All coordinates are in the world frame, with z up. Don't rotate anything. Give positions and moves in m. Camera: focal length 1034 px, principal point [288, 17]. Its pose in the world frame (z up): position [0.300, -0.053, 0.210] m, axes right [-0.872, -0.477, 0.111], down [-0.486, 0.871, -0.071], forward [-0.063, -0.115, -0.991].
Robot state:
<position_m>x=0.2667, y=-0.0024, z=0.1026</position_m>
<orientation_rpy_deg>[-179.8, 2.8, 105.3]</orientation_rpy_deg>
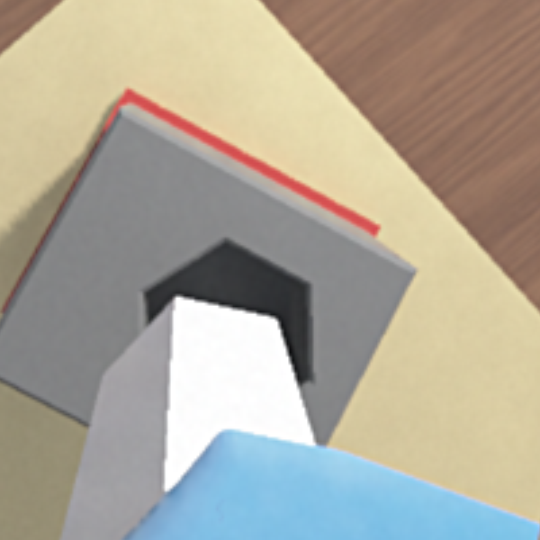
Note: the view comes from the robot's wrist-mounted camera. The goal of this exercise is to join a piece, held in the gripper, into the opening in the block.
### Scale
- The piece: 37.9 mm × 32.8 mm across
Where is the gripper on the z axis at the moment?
0.1026 m
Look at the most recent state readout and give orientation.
[-179.8, 2.8, 105.3]
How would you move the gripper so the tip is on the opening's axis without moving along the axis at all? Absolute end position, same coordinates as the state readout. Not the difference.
x=0.2633, y=-0.0080, z=0.1026
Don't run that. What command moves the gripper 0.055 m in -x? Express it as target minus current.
x=-0.0550, y=0.0000, z=0.0000
